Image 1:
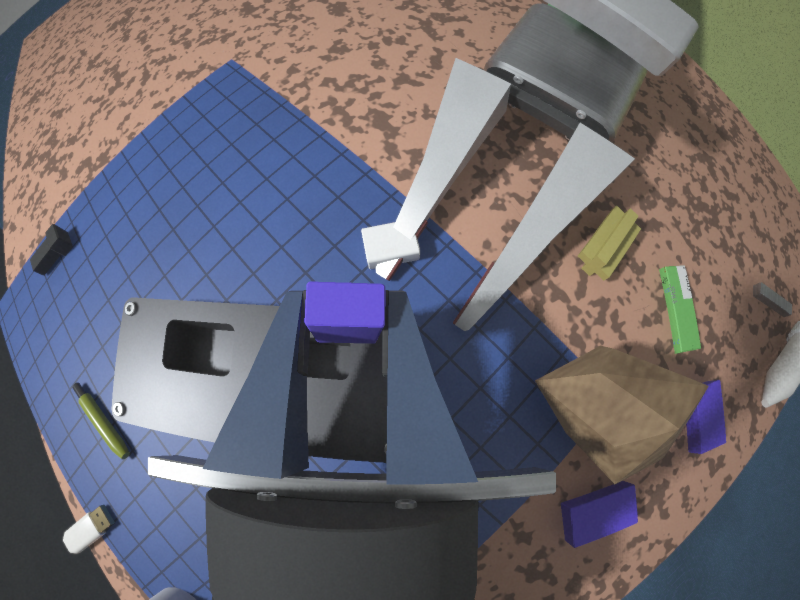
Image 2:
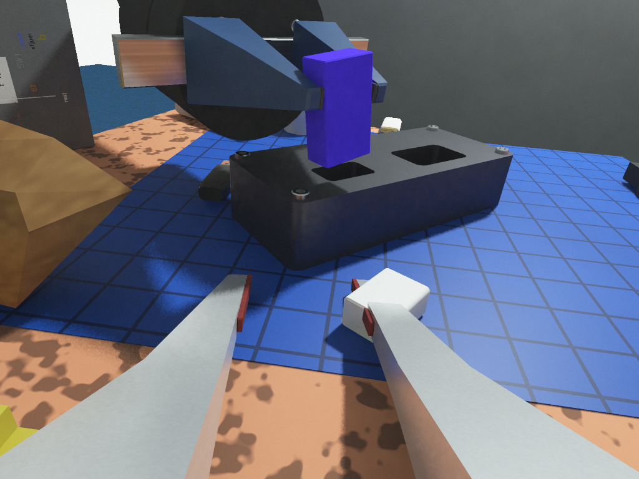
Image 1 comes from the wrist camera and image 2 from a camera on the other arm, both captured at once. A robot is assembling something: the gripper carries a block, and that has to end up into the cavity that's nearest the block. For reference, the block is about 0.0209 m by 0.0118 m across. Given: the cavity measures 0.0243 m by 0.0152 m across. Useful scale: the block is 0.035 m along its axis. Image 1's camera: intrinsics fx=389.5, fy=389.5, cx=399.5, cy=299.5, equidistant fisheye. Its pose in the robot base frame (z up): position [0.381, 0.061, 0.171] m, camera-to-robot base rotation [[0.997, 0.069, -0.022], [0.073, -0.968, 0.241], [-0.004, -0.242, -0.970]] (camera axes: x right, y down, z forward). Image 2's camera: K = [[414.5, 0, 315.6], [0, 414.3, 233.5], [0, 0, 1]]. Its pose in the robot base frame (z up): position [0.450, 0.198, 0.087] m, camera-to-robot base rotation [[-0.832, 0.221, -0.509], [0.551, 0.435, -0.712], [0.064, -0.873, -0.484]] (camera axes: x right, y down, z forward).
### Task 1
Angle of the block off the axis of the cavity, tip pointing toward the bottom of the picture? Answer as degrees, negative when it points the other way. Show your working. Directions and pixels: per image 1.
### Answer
Tip at x=346, y=326
30 mm back along its center line: x=345, y=307
If it were straight, that would be at x=331, y=306
The difference has a component of 0.8 px toward the bottom of the picture
At about 3.59 px/mm, that's 0.8 / 3.59 = 0.2 mm
Its rear end leans asin(0.2 / 30) = 0° that way
Answer: 0
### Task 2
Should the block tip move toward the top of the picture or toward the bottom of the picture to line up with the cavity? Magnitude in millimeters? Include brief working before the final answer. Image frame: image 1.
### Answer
Tip at x=346, y=326, cavity at x=317, y=357
Gap along the axis ≈ 11.1 mm
Pushed straight in, it lands at x=350, y=331
Its miss has a component of 26.8 px toward the top of the picture
Scale that way ≈ 2.65 px/mm
Offset = 26.8 / 2.65 = 10.1 mm
Answer: down, 10.1 mm
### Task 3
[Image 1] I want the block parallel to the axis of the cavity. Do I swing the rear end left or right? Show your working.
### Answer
Tip at x=346, y=326
30 mm back along its center line: x=345, y=307
If it were straight, that would be at x=331, y=306
The difference has a component of 14.0 px right
At about 3.62 px/mm, that's 14.0 / 3.62 = 3.9 mm
Its rear end leans asin(3.9 / 30) = 7° that way, so its tip points left
Answer: left
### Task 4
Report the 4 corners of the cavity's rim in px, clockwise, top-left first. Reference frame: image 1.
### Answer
x=289, y=335, x=351, y=339, x=348, y=380, x=285, y=375
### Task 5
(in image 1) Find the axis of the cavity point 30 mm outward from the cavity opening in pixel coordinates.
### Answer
x=297, y=348
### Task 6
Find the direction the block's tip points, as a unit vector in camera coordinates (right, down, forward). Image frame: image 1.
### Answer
[-0.12, 0.23, 0.96]
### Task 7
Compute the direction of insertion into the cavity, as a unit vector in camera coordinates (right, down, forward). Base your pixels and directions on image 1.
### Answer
[0.00, 0.24, 0.97]
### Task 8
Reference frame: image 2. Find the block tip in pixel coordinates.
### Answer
x=339, y=156
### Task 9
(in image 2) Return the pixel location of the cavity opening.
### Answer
x=343, y=170
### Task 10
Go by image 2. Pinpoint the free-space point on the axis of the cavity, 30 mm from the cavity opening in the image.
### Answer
x=350, y=95
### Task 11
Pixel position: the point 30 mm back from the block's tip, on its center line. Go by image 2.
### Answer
x=338, y=70
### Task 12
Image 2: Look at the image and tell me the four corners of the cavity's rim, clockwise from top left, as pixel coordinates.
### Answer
x=308, y=169, x=354, y=161, x=377, y=172, x=330, y=182
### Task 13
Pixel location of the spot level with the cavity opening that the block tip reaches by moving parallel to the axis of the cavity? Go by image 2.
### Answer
x=336, y=184
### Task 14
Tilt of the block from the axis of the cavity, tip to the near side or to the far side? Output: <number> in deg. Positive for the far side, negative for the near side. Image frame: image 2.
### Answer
5
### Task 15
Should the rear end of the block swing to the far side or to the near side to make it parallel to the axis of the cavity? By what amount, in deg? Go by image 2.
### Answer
far side, 5°
